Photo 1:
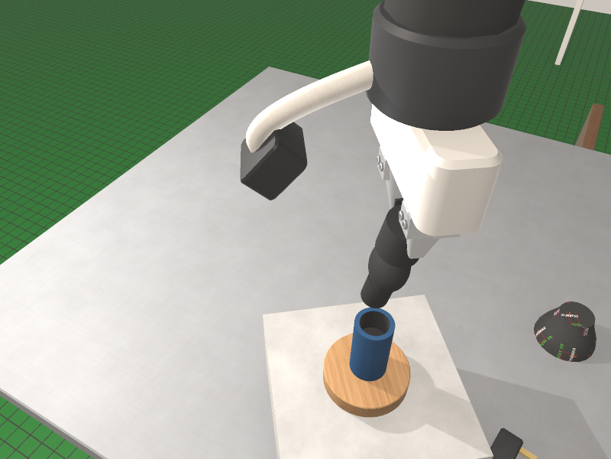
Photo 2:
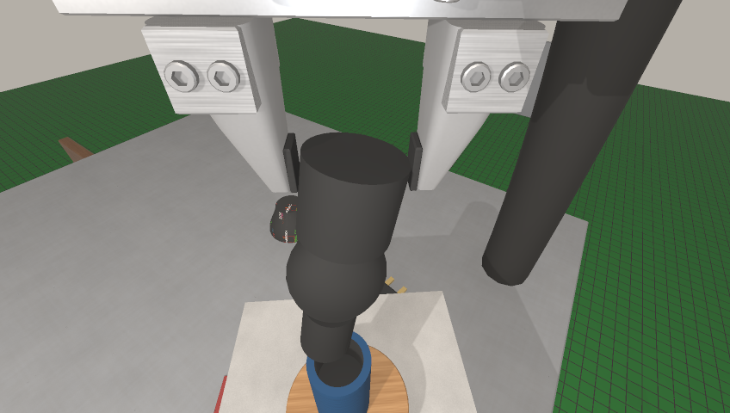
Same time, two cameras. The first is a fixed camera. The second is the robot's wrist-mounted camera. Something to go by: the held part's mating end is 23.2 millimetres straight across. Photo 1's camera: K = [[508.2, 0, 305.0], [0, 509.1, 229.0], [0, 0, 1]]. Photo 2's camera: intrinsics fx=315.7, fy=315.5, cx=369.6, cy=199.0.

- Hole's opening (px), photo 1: (374, 323)
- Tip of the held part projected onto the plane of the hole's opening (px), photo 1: (370, 319)

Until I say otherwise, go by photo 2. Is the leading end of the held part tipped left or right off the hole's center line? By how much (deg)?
10° left

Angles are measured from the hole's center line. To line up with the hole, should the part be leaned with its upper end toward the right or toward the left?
Its upper end should be leaned toward the left.
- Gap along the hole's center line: 30.0 mm
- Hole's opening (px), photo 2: (339, 360)
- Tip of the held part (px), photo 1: (374, 296)
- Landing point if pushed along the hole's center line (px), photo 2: (329, 365)

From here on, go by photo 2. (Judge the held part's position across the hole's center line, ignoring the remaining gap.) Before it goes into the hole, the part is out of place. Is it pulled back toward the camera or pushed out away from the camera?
Pulled back

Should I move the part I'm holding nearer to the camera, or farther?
I should move it farther.
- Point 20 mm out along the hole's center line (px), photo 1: (377, 308)
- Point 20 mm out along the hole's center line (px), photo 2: (337, 343)

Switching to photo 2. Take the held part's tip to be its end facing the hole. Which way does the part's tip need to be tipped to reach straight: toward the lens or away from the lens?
Away from the lens, by 5°.

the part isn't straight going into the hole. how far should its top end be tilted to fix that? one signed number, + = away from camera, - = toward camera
-5°
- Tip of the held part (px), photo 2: (325, 339)
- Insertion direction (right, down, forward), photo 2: [-0.02, 0.75, 0.66]
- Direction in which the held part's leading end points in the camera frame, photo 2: [-0.18, 0.82, 0.55]
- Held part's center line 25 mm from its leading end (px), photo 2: (331, 305)
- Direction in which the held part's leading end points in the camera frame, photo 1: [-0.15, 0.62, 0.77]

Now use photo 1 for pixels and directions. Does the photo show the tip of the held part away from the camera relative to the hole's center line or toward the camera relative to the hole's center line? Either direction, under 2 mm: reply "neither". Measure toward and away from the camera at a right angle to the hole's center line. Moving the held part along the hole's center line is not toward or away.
Away

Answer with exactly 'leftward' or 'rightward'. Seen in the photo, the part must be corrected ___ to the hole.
rightward
